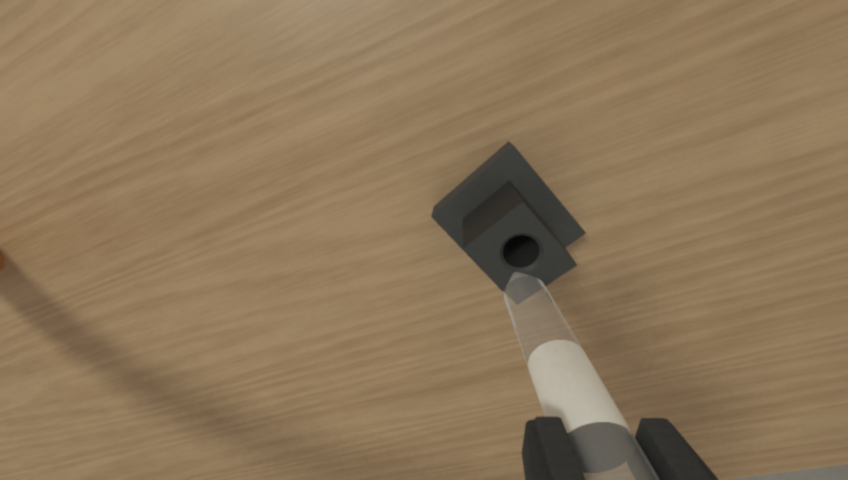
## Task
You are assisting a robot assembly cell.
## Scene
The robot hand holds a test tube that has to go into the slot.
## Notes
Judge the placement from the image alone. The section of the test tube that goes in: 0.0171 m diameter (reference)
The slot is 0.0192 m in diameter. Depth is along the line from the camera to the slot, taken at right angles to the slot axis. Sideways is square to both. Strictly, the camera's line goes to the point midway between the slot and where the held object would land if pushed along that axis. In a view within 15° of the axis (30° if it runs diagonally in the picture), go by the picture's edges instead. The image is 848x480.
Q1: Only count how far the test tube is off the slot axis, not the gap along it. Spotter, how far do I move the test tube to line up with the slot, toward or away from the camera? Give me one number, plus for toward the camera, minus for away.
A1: -4 mm
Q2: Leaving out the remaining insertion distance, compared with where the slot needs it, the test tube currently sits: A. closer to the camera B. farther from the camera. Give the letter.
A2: A
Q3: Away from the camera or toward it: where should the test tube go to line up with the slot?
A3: Away from it
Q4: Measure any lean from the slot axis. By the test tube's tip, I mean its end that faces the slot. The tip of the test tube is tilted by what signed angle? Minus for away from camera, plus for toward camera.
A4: +2°
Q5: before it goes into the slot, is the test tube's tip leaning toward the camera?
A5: yes
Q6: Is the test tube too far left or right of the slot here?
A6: left
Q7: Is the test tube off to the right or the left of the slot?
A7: It's off to the left.
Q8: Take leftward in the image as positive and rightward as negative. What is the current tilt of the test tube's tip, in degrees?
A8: 4°
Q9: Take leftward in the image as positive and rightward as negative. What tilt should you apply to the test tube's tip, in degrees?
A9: -4°
